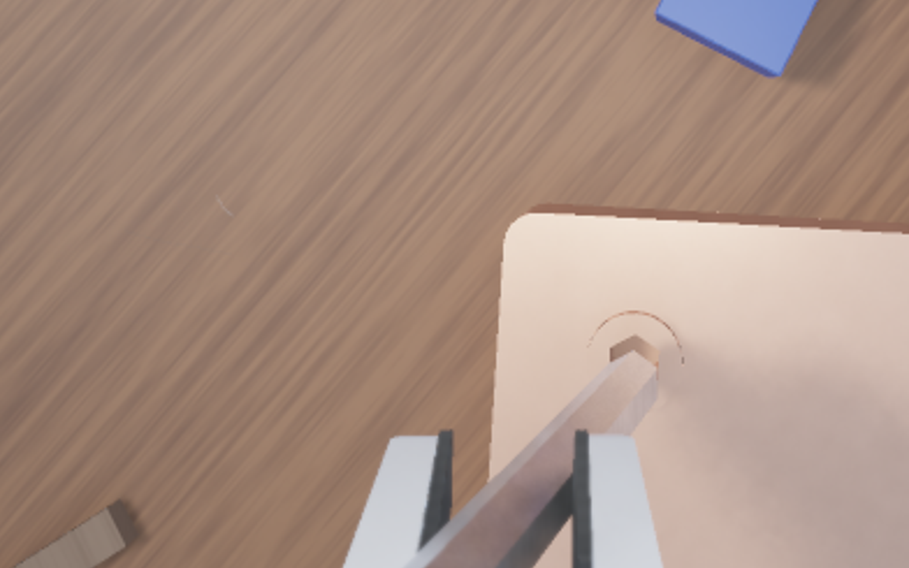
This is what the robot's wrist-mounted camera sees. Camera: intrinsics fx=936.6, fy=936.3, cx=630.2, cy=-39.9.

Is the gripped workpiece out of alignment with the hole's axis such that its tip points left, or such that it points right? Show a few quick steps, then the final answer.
Tip at [634, 379]
50 mm back along its center line: [506, 527]
If it were straight, that would be at [612, 537]
The difference has a component of 106.8 px left
At about 10.0 px/mm, that's 106.8 / 10.0 = 10.7 mm
Its tail end leans asin(10.7 / 50) = 12° that way, so its tip points right
So: right
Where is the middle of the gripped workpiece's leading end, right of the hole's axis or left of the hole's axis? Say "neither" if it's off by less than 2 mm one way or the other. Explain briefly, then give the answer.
Tip at [634, 379], hole at [634, 363]
Gap along the axis ≈ 10.0 mm
Pushed straight in, it lands at [636, 360]
Its miss has a component of 2.1 px right
Scale that way ≈ 6.17 px/mm
Offset = 2.1 / 6.17 = 0.3 mm
So: neither
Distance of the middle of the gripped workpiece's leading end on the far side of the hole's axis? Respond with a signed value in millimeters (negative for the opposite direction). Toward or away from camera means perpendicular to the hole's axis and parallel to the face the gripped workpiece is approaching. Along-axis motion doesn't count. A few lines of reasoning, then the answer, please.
Tip at [634, 379], hole at [634, 363]
Gap along the axis ≈ 10.0 mm
Pushed straight in, it lands at [636, 360]
Its miss has a component of 3.5 px closer to the camera
Scale that way ≈ 6.43 px/mm
Offset = 3.5 / 6.43 = 0.5 mm
So: -0.5
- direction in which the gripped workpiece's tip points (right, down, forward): [0.26, 0.13, 0.96]
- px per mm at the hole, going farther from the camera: 6.4
